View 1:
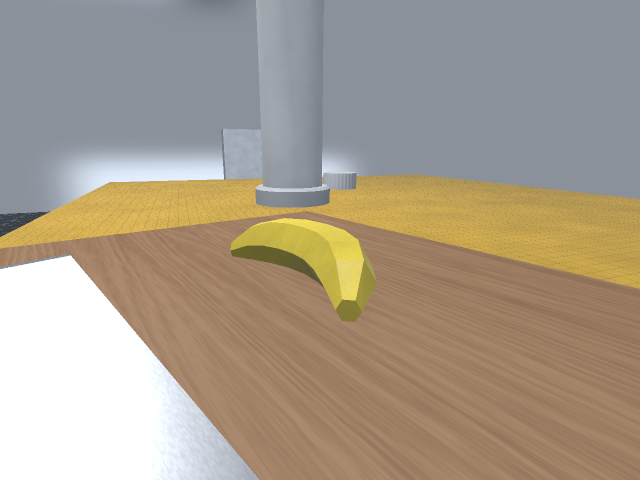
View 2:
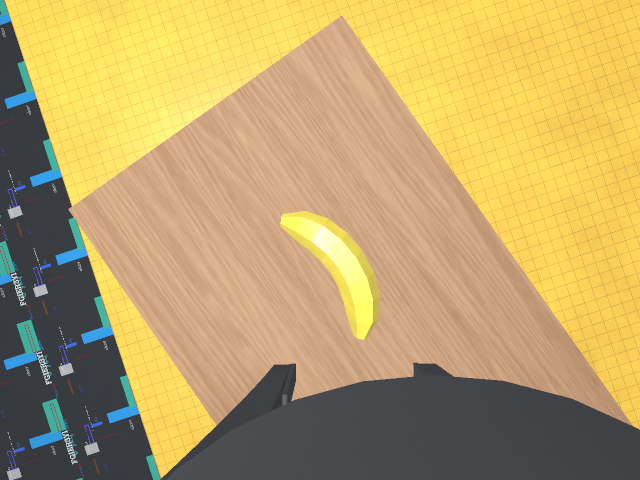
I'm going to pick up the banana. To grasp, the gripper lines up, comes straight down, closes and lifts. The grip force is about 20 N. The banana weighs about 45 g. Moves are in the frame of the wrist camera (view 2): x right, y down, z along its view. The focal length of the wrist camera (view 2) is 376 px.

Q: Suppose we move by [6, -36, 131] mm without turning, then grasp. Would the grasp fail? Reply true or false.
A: false

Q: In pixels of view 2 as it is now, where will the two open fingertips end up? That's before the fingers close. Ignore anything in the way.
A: [314, 262] and [377, 262]

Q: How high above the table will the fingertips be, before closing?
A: 10 mm

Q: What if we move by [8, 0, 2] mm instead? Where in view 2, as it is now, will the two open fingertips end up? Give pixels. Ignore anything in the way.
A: [316, 369] and [432, 369]

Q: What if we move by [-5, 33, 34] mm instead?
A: [290, 415] and [386, 414]

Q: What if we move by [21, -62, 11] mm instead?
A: [346, 219] and [455, 217]

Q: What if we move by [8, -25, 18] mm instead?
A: [317, 302] and [421, 301]

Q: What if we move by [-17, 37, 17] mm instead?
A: [261, 440] and [366, 440]

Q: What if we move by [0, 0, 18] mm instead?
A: [298, 357] and [403, 357]

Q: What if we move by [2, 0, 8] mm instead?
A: [302, 365] and [414, 365]
